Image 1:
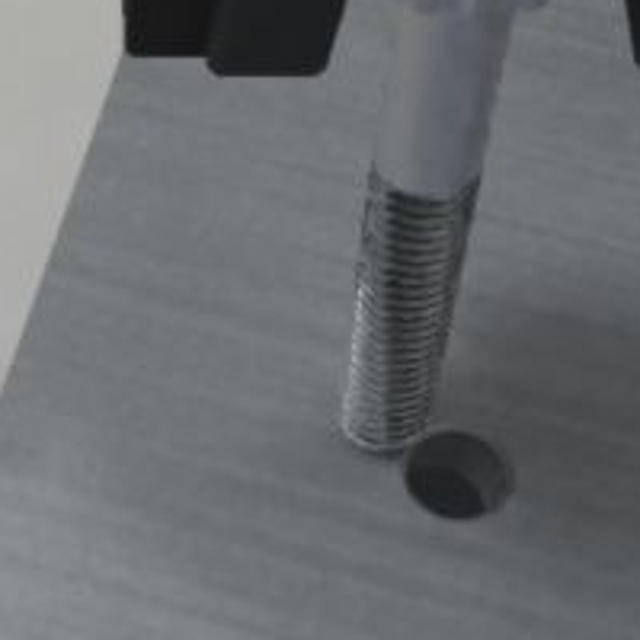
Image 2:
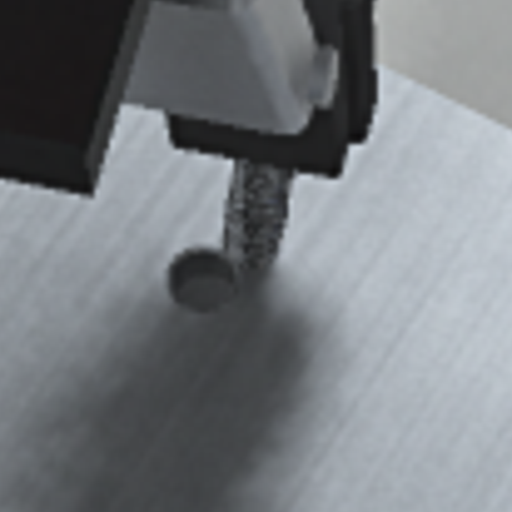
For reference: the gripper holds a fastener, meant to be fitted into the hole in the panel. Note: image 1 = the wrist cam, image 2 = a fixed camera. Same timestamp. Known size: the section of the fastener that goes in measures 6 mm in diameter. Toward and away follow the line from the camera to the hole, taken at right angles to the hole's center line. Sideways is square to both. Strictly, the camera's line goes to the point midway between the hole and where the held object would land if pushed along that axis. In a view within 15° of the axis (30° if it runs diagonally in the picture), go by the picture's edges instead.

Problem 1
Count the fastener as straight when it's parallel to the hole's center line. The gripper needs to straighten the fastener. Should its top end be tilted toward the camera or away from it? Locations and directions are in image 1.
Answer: toward
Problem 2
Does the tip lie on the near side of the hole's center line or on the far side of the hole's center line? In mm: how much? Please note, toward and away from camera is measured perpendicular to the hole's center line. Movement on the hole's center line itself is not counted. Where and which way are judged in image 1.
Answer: far side, 1.1 mm
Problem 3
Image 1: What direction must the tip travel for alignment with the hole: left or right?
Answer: right
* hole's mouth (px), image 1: (457, 471)
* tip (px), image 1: (383, 415)
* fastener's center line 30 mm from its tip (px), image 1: (446, 55)
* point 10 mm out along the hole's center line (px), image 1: (503, 390)
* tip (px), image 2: (251, 242)
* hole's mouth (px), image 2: (203, 278)
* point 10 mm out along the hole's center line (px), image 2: (196, 229)
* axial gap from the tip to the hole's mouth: 0.6 mm
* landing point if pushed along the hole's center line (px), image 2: (251, 245)
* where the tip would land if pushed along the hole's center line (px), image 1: (381, 420)
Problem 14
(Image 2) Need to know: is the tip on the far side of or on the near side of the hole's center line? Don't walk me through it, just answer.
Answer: far side
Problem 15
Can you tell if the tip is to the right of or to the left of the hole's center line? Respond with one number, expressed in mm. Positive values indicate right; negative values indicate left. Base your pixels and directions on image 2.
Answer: 5.1
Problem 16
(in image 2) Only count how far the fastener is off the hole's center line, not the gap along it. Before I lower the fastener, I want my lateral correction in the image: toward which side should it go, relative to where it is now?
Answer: The left.
